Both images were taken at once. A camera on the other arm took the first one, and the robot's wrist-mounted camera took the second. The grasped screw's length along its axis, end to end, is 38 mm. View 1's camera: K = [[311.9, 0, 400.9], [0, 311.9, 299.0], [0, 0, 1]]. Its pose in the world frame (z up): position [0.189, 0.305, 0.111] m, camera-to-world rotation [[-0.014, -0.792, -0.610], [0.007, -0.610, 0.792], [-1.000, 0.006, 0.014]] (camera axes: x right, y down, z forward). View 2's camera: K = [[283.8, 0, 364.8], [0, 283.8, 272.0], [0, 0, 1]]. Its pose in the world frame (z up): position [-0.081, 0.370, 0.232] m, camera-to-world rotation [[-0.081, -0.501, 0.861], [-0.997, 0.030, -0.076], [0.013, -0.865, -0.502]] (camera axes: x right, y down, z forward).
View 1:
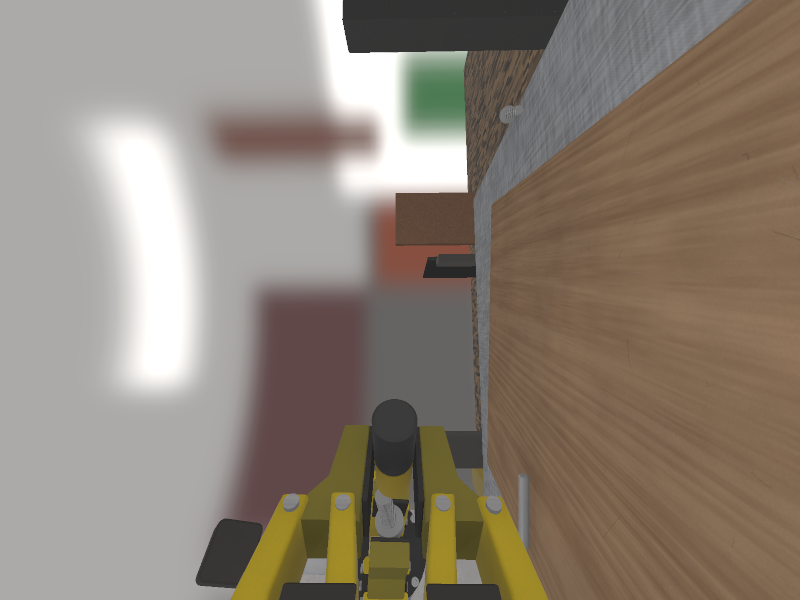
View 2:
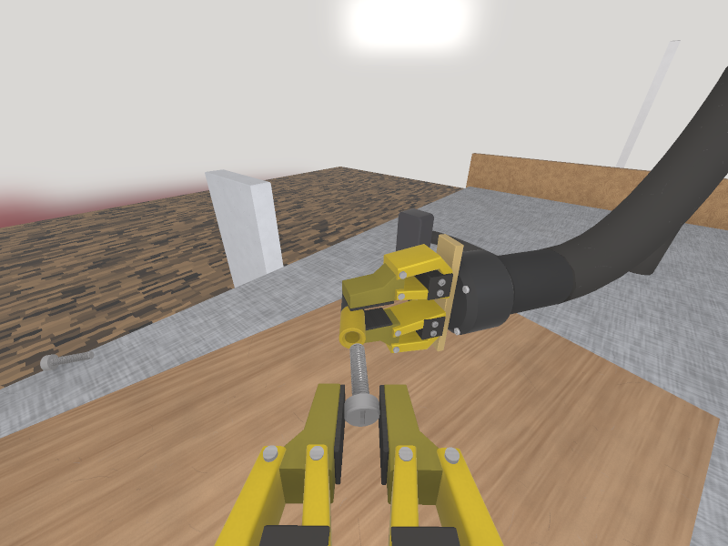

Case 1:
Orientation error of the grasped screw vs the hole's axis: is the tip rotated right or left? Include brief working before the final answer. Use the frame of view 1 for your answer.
Tip at [382, 495]
30 mm back along its center line: [388, 519]
If it were straight, that would be at [383, 515]
The difference has a component of 5.2 px right
At about 1.91 px/mm, that's 5.2 / 1.91 = 2.7 mm
Its back end leans asin(2.7 / 30) = 5° that way, so its tip points left
=> Left

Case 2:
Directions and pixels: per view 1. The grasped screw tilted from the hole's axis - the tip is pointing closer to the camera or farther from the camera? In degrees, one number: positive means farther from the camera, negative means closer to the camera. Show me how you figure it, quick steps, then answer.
Tip at [382, 495]
30 mm back along its center line: [388, 519]
If it were straight, that would be at [383, 515]
The difference has a component of 3.9 px closer to the camera
At about 2.25 px/mm, that's 3.9 / 2.25 = 1.7 mm
Its back end leans asin(1.7 / 30) = 3° that way, so its tip points farther from the camera
=> +3

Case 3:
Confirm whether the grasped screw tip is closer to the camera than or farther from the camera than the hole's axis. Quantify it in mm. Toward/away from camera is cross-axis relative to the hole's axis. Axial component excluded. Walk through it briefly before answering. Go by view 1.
View 1: tip at [382, 495], hole at [393, 478]
View 2: tip at [357, 348], hole at [352, 339]
Let g be the gap along the axis, d the offset away from view 1's camera, and s the offset to the right in view 1
s ≈ -4.8 mm
In view 1 it looks 6.7 mm out along the axis: 0.34 g - 0.94 d - 0.04 s = 6.7
In view 2 it looks 4.7 mm out along the axis: 0.66 g - 0.02 d + 0.75 s = 4.7
Solving: g = 12.5 mm, d = -2.4 mm
=> Closer, 2.4 mm

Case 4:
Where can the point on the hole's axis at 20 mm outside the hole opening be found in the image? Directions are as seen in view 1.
[393, 494]

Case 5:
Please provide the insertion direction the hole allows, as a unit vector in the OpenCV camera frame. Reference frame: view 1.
[0.02, -0.76, -0.65]

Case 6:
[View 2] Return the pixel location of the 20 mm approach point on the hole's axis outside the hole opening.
[352, 365]

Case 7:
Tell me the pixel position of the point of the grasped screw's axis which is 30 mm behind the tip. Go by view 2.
[361, 400]

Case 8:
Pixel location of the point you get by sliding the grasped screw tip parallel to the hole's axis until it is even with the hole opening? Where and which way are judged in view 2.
[356, 332]

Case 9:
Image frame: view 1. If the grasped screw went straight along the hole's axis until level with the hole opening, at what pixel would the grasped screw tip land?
[382, 485]

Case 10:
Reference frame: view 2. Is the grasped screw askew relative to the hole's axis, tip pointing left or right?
Left

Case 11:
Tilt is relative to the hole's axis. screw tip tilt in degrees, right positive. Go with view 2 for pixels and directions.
-3
